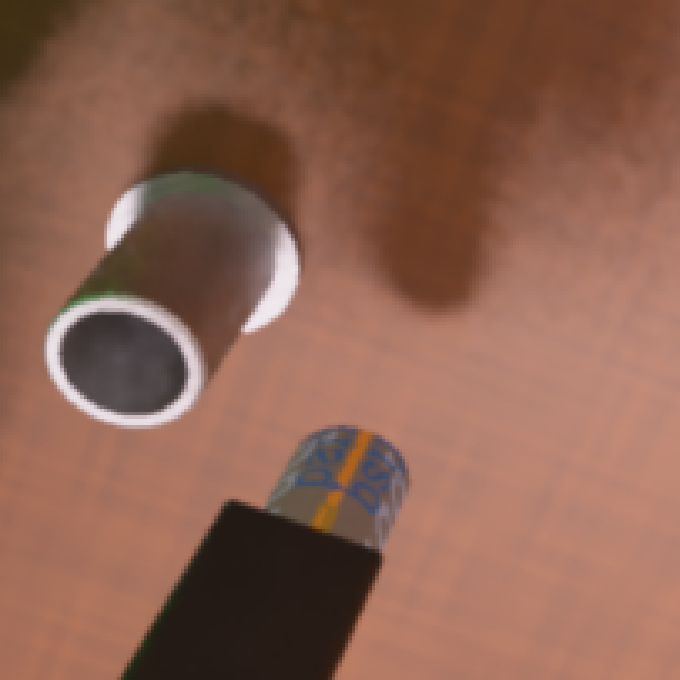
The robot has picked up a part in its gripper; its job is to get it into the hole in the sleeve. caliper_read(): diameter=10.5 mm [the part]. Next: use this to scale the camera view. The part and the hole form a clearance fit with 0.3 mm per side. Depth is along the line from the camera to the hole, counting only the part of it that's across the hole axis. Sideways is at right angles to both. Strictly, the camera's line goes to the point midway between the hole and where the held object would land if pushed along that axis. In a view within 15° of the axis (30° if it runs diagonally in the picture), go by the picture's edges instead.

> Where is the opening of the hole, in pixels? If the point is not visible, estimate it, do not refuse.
[123, 364]
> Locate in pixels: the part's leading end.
[351, 473]
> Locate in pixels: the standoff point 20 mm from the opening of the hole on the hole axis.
[21, 503]
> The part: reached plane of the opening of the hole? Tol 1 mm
Yes
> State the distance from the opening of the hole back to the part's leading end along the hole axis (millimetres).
0.3 mm
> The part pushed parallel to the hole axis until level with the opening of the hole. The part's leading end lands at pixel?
[352, 471]
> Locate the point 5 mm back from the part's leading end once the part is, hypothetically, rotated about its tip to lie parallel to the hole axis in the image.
[334, 507]
